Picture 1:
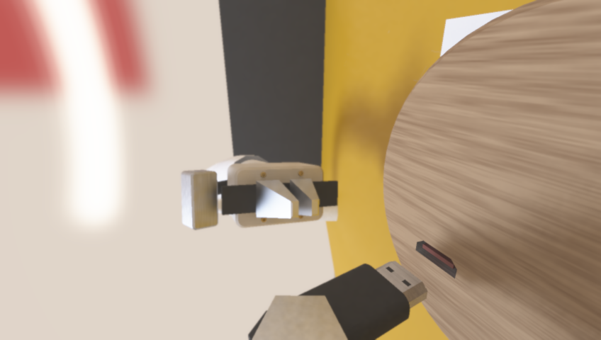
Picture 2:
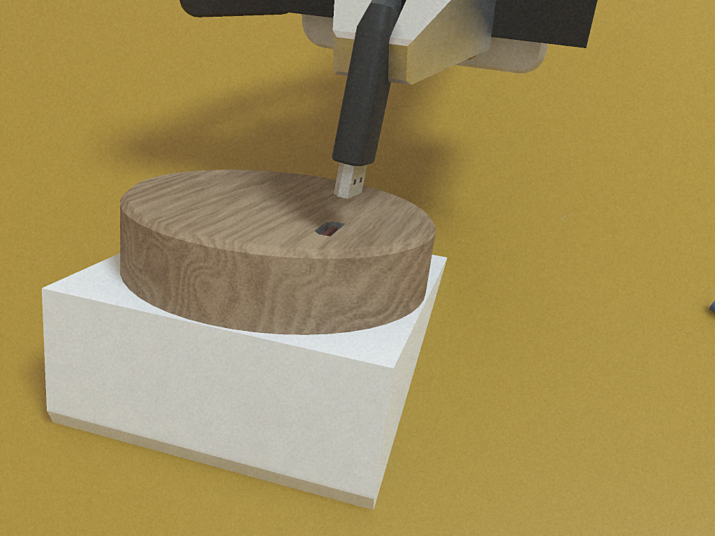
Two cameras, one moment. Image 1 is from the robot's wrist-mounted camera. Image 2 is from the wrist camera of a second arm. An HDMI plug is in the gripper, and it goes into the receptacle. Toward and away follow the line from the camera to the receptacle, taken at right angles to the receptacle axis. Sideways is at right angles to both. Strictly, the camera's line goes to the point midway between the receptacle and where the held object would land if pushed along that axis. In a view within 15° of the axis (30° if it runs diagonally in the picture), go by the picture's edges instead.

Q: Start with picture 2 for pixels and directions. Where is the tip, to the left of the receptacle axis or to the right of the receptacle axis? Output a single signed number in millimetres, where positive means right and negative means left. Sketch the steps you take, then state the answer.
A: Tip at (346, 194), receptacle at (329, 228)
Gap along the axis ≈ 10.1 mm
Pushed straight in, it lands at (342, 230)
Its miss has a component of 13.6 px right
Scale that way ≈ 3.68 px/mm
Offset = 13.6 / 3.68 = 3.7 mm
Answer: +3.7
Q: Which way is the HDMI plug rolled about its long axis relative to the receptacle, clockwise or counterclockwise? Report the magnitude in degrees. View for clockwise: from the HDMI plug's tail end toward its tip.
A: 1° clockwise
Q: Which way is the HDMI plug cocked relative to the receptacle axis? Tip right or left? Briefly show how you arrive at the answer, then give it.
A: Tip at (346, 194)
30 mm back along its center line: (369, 80)
If it were straight, that would be at (359, 78)
The difference has a component of 10.1 px right
At about 3.95 px/mm, that's 10.1 / 3.95 = 2.6 mm
Its tail end leans asin(2.6 / 30) = 5° that way, so its tip points left
Answer: Left
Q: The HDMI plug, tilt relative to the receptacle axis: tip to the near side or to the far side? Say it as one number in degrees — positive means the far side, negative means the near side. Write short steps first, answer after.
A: If it were straight, the HDMI plug would be seen about 77° from end-on
It's seen about 80° from end-on
Its tail end leans 80 - 77 = 3° to the far side, so its tip points to the near side
Answer: -3
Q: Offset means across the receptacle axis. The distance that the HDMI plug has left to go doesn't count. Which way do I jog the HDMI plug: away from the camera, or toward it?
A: away
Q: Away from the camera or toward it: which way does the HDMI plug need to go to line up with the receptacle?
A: away
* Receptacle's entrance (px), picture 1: (435, 256)
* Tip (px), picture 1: (407, 276)
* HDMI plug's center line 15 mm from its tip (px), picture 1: (368, 297)
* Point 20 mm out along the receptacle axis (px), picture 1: (382, 275)
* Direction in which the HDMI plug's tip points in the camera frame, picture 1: [0.88, -0.24, 0.42]
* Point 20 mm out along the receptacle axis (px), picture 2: (336, 155)
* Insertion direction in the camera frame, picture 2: [-0.12, 0.94, 0.32]
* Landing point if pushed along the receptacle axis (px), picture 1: (432, 266)
